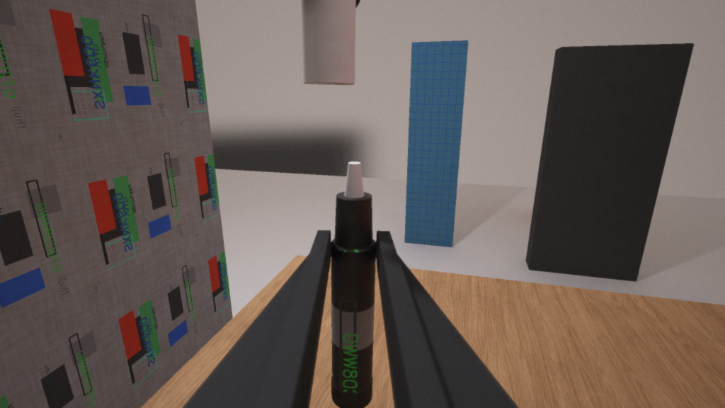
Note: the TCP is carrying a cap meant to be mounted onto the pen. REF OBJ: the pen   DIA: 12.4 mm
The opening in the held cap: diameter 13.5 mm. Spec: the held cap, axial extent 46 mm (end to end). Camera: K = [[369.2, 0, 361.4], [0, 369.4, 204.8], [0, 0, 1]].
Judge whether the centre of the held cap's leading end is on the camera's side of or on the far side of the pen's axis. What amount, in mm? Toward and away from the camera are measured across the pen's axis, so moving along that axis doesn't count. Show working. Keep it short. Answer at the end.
Leading end at (329, 84), pen at (354, 162)
Gap along the axis ≈ 22.8 mm
Pushed straight on, it lands at (329, 158)
Its miss has a component of 4.0 px away from the camera
Scale that way ≈ 0.56 px/mm
Offset = 4.0 / 0.56 = 7.1 mm
Answer: 7.1 mm to the far side

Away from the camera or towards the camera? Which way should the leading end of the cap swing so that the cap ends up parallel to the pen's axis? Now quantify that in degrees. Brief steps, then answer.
If it were straight, the cap would be seen about 91° from end-on
It's seen about 91° from end-on
Its tail end leans 91 - 91 = 0°
Answer: 0 degrees

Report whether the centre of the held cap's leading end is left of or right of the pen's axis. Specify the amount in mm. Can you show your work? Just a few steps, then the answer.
Leading end at (329, 84), pen at (354, 162)
Gap along the axis ≈ 22.8 mm
Pushed straight on, it lands at (329, 158)
Its miss has a component of 24.7 px left
Scale that way ≈ 3.2 px/mm
Offset = 24.7 / 3.2 = 7.7 mm
Answer: 7.7 mm left
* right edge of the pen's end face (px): (360, 162)
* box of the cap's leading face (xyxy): [303, 83, 354, 84]
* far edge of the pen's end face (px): (354, 161)
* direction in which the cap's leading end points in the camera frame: [-0.02, 0.96, 0.29]
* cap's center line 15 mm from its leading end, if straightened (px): (328, 30)
